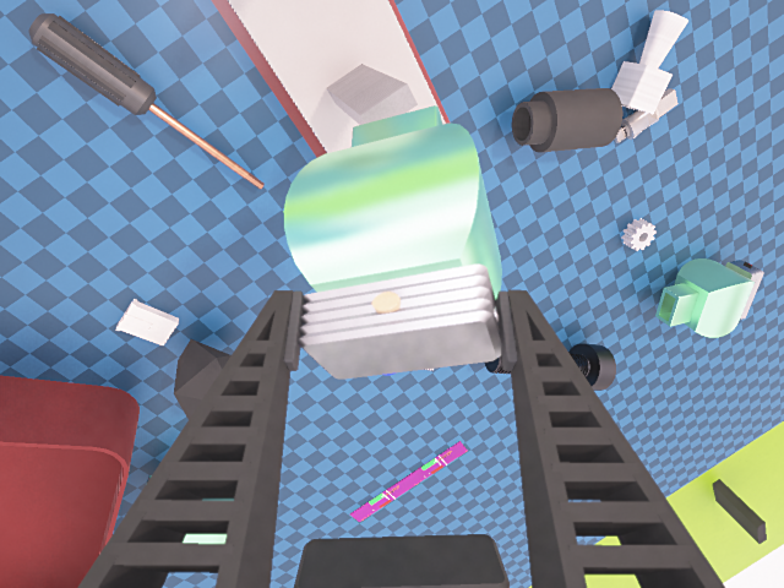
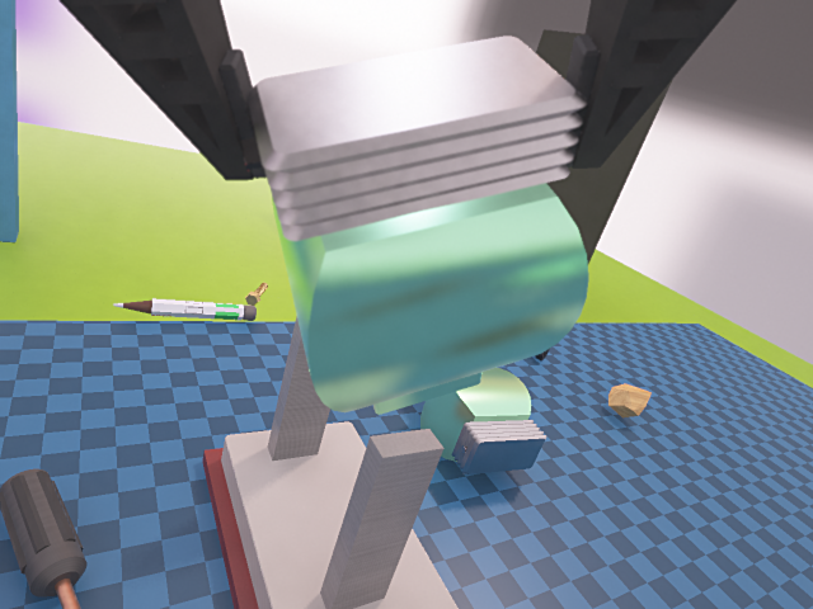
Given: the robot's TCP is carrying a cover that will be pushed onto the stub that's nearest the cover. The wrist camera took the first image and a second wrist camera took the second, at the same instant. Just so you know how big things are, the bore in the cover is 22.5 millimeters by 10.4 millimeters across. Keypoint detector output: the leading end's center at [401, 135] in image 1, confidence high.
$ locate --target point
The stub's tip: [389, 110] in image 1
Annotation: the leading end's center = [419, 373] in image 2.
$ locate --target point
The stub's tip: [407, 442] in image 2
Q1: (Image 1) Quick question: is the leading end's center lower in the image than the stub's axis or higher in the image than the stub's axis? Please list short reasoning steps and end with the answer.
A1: Leading end at [401, 135], stub at [389, 110]
Gap along the axis ≈ 25.4 mm
Pushed straight on, it lands at [379, 120]
Its miss has a component of 9.3 px toward the bottom of the picture
Scale that way ≈ 2.78 px/mm
Offset = 9.3 / 2.78 = 3.3 mm
So: lower

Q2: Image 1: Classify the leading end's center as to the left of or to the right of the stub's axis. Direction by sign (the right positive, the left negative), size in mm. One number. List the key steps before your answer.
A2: Leading end at [401, 135], stub at [389, 110]
Gap along the axis ≈ 25.4 mm
Pushed straight on, it lands at [379, 120]
Its miss has a component of 9.9 px to the left
Scale that way ≈ 2.57 px/mm
Offset = 9.9 / 2.57 = 3.9 mm
So: -3.9

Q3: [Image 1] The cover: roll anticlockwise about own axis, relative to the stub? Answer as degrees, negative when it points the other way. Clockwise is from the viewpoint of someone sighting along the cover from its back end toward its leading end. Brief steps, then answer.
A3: Across its leading end, its midline runs from [360, 145] to [443, 125]
Matched to the stub, that would run from [362, 149] to [441, 120]
So it's rolled about 8° clockwise
So: -8

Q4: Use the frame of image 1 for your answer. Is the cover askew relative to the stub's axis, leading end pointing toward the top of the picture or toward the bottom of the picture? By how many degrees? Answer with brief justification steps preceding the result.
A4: Leading end at [401, 135]
50 mm back along its center line: [401, 256]
If it were straight, that would be at [464, 182]
The difference has a component of 78.8 px toward the bottom of the picture
At about 3.56 px/mm, that's 78.8 / 3.56 = 22.1 mm
Its back end leans asin(22.1 / 50) = 26° that way, so its leading end points toward the top of the picture
So: up, 26°

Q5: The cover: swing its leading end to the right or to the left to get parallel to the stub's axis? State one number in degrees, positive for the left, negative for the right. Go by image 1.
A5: 16

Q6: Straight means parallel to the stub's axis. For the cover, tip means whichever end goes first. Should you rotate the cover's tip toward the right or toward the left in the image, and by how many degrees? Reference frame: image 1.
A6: Toward the left, 16°

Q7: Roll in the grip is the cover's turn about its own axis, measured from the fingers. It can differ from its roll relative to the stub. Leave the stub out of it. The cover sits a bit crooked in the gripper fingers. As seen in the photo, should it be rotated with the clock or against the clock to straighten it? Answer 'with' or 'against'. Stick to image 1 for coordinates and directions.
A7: with

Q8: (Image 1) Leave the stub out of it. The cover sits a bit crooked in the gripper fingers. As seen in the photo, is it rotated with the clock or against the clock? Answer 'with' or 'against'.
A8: against
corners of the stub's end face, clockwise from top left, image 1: [360, 115], [407, 83], [417, 104], [372, 135]
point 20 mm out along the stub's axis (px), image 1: [406, 121]
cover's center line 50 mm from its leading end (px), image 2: [415, 233]
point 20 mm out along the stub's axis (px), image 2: [427, 386]
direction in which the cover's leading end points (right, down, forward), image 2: [0.03, 0.65, 0.76]
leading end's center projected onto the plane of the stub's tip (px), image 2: [394, 447]
